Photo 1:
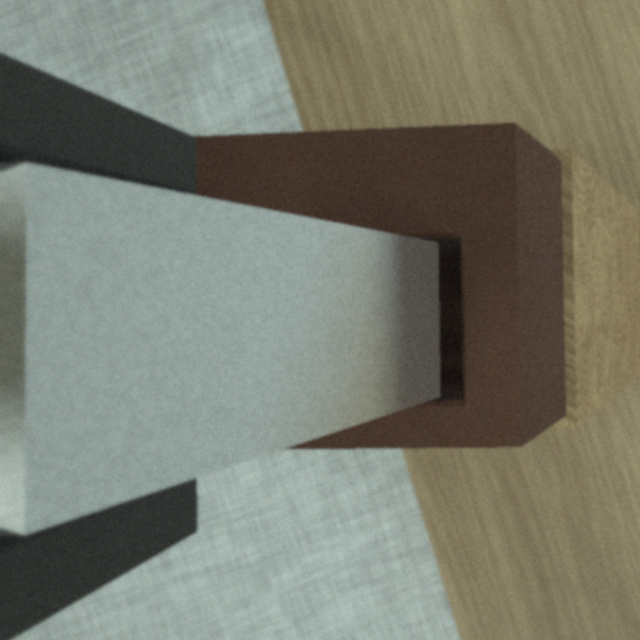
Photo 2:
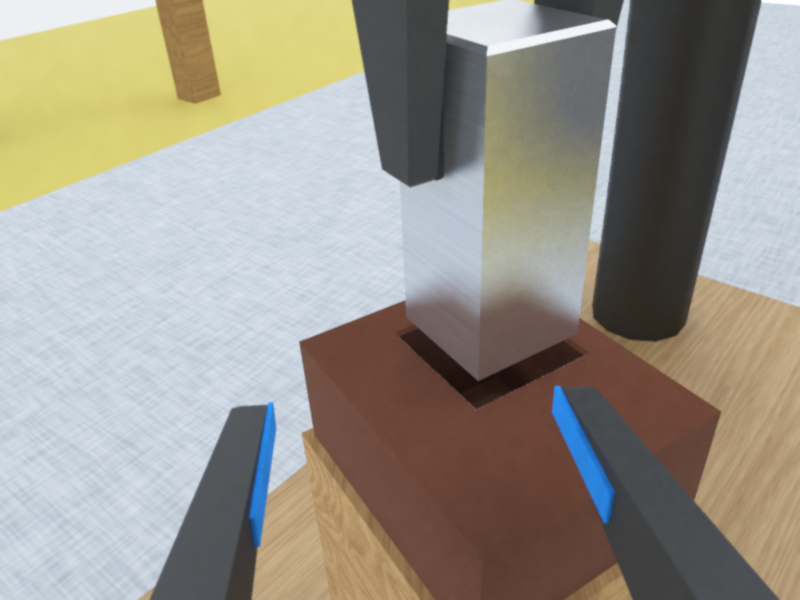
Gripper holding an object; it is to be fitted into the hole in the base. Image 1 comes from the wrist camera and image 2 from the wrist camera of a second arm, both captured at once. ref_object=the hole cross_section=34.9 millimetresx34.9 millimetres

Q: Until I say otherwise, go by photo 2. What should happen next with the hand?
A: It's lined up and straight, so slide it straight in.

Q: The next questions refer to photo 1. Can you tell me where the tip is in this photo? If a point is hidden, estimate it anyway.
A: (368, 321)

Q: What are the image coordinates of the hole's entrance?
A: (380, 320)

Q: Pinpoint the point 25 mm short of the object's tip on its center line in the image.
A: (279, 326)

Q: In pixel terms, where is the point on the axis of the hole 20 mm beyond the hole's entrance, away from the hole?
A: (318, 324)

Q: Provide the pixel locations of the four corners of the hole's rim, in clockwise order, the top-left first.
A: (301, 241), (458, 236), (461, 400), (302, 403)

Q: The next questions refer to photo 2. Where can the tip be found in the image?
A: (489, 328)

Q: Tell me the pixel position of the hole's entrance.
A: (488, 342)

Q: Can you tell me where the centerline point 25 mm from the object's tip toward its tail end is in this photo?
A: (492, 245)

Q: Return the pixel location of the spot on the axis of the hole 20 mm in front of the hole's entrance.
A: (491, 279)

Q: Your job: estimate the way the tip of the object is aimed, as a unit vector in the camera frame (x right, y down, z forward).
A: [0.04, 0.83, 0.56]

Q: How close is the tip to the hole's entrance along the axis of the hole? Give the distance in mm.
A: 5 mm

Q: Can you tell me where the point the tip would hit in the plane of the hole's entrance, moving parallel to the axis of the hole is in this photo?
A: (488, 342)

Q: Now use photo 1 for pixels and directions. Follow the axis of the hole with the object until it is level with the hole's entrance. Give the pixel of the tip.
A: (380, 320)
